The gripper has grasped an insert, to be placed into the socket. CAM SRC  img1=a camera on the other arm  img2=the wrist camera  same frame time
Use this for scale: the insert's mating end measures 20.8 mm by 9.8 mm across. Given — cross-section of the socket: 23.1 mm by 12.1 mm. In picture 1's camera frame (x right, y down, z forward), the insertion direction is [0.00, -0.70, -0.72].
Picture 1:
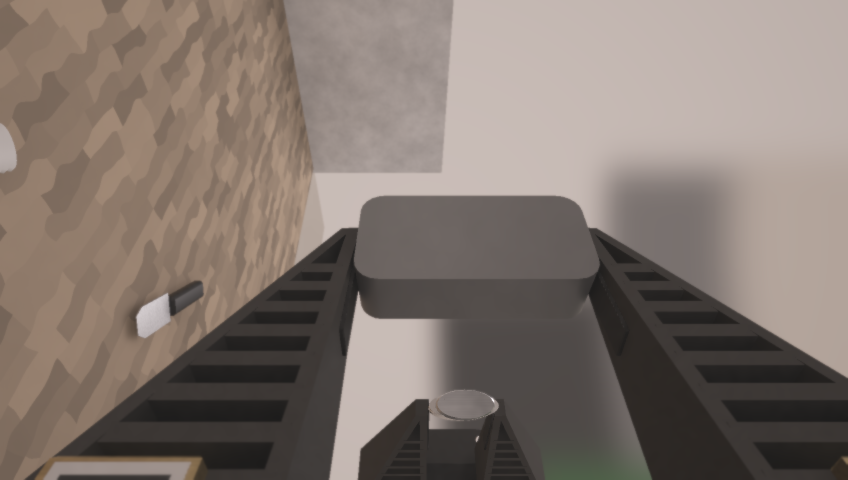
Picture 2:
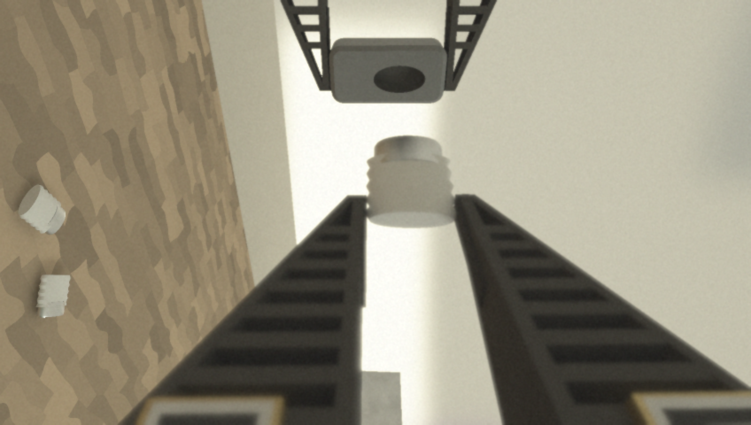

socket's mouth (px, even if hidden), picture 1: (489, 276)
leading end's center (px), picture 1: (465, 404)
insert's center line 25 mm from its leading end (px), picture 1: (459, 408)
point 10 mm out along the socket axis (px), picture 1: (485, 300)
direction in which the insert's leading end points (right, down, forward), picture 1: [0.01, -0.39, -0.92]
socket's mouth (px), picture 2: (399, 79)
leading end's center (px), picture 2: (407, 145)
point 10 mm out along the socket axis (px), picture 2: (400, 86)
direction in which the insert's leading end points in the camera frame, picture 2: [0.00, -0.83, 0.56]
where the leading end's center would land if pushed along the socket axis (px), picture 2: (396, 77)
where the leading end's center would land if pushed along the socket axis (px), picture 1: (483, 279)
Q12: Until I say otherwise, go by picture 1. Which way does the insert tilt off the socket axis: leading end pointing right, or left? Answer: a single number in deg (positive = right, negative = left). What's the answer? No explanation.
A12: 5
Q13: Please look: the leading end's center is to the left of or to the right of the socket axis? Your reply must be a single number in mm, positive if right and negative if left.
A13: -1.3
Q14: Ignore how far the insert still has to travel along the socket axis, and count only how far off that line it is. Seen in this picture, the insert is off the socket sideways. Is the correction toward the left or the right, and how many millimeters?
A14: Toward the right, 1.3 mm
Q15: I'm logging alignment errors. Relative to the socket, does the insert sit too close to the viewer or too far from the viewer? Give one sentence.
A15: It sits too close to the viewer.
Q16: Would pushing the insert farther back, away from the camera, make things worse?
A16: No
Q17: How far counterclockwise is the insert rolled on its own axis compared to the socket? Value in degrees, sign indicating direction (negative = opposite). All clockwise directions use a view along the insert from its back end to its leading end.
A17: 0
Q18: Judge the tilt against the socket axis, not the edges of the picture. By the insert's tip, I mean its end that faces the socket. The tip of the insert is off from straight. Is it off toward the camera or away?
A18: toward
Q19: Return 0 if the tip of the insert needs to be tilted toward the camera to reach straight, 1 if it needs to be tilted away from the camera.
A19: 1
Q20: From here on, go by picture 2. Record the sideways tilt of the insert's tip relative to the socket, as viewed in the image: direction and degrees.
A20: Right, 5°
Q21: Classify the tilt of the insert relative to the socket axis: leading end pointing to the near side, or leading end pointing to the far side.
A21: near side
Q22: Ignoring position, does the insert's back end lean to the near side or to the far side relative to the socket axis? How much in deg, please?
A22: far side, 21 deg
